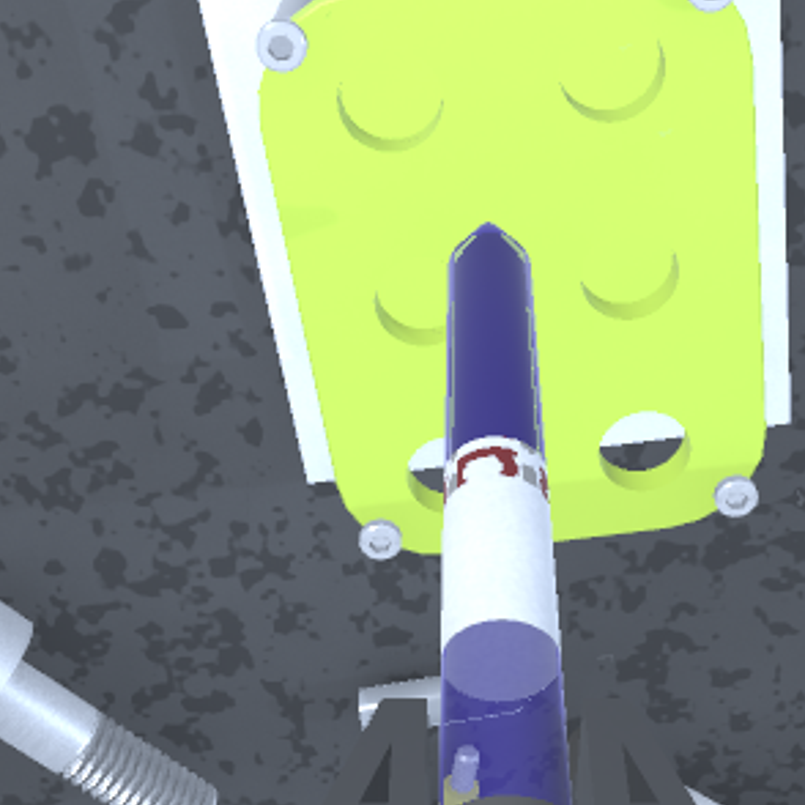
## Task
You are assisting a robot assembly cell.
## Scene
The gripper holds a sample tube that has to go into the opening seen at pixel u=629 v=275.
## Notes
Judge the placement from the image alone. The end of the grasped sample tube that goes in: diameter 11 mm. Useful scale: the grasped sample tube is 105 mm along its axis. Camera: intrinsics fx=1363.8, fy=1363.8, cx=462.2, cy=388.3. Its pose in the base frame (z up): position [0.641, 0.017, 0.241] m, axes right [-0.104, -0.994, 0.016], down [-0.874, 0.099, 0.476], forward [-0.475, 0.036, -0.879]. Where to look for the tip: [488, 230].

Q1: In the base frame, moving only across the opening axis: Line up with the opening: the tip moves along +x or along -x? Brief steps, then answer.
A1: Move right ≈ 18.4 mm, along [0.12, -0.99, 0.00]
Move farther from the camera ≈ 15.7 mm, along [-0.99, -0.12, 0.00]
x: 18.4 × 0.12 + 15.7 × -0.99 = -13.3 mm
So: -x
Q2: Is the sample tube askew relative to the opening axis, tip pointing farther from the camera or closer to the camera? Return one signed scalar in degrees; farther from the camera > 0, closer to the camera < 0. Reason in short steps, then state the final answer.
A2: If it were straight, the sample tube would be seen about 22° from end-on
It's seen about 30° from end-on
Its rear end leans 30 - 22 = 8° farther from the camera, so its tip points closer to the camera
So: -8
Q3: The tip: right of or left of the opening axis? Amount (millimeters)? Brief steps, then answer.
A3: Tip at [488, 230], opening at [629, 275]
Gap along the axis ≈ 10.2 mm
Pushed straight in, it lands at [485, 204]
Its miss has a component of 126.6 px left
Scale that way ≈ 6.88 px/mm
Offset = 126.6 / 6.88 = 18.4 mm
So: left, 18.4 mm
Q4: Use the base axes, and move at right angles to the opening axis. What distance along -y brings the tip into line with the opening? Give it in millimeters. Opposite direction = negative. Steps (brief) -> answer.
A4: Move right ≈ 18.4 mm, along [0.12, -0.99, 0.00]
Move farther from the camera ≈ 15.7 mm, along [-0.99, -0.12, 0.00]
y: 18.4 × -0.99 + 15.7 × -0.12 = -20.1 mm
So: 20.1
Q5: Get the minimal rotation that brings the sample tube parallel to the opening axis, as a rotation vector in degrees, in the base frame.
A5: [2, 8, 0]
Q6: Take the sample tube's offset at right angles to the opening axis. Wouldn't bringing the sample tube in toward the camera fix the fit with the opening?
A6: No
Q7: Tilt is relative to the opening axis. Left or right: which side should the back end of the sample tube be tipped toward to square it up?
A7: Right
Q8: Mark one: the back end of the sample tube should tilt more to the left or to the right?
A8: right
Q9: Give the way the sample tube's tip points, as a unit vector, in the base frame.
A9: [0.14, -0.03, -0.99]
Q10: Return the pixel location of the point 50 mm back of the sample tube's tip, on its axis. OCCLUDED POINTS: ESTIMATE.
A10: [495, 465]
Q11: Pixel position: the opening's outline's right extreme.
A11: [678, 265]
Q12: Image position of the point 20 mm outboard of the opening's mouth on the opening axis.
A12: [648, 335]
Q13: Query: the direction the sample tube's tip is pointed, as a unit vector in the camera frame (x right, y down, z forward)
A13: [0.00, -0.60, 0.80]
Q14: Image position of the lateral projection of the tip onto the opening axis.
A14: [638, 304]
